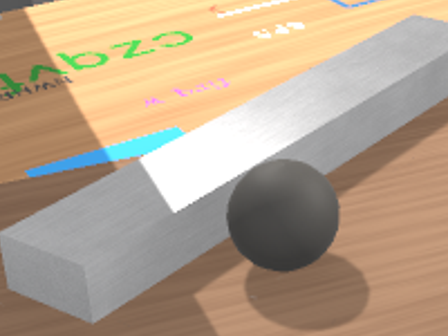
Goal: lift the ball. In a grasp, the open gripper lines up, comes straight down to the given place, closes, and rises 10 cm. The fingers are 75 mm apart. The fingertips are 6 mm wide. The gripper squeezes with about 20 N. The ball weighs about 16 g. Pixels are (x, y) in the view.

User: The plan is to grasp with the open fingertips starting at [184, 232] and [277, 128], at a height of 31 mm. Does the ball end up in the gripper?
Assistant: No
